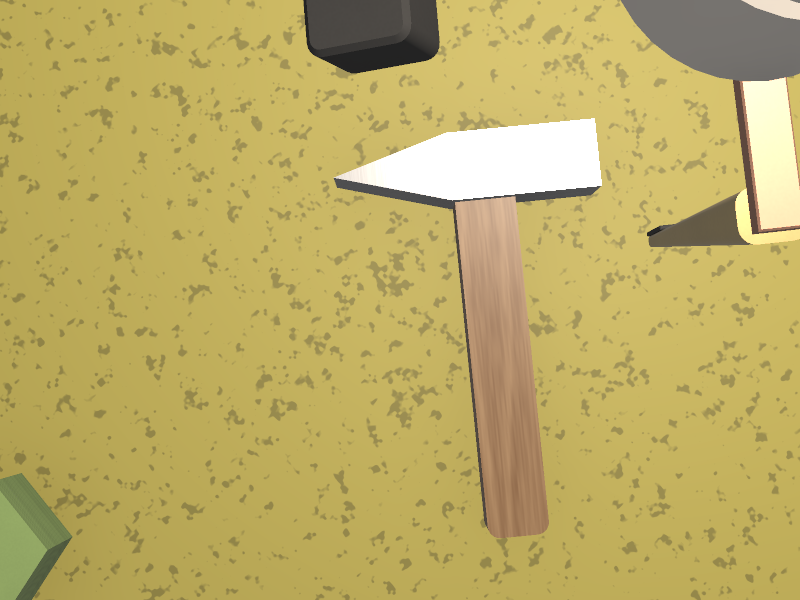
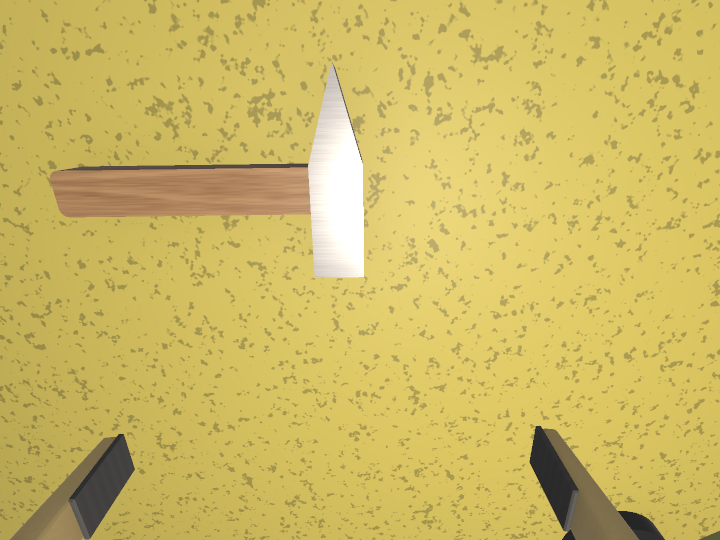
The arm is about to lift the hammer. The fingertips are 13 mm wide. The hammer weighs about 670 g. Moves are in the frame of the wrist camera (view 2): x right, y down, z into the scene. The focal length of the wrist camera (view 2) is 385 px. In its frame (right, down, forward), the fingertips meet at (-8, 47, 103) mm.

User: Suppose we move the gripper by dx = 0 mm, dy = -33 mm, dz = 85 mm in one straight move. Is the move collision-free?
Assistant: Yes.

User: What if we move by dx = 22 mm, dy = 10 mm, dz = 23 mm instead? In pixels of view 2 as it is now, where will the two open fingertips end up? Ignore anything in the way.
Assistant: (239, 447) and (568, 441)
